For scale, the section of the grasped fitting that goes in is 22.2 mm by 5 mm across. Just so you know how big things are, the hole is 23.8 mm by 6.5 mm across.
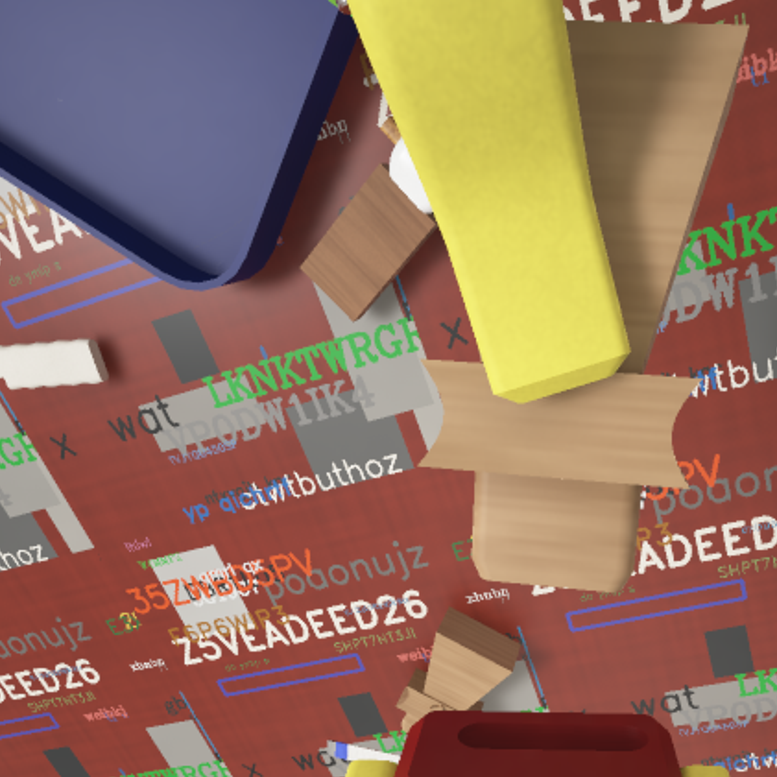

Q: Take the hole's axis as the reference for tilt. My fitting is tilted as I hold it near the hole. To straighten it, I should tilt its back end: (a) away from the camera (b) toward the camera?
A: b

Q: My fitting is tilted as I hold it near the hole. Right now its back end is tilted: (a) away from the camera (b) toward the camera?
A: a

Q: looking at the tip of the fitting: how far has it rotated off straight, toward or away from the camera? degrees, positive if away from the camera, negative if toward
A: -6°

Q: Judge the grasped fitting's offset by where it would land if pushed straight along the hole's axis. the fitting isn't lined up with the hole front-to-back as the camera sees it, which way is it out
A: back, away from the camera

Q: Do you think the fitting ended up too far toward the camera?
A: No

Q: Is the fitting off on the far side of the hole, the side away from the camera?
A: Yes

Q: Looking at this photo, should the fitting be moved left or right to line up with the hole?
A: It should be moved right.

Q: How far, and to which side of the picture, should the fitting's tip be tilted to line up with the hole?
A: 3° to the right

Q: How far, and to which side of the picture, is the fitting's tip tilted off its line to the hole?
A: 3° to the left

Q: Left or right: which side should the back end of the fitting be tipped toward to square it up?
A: Left
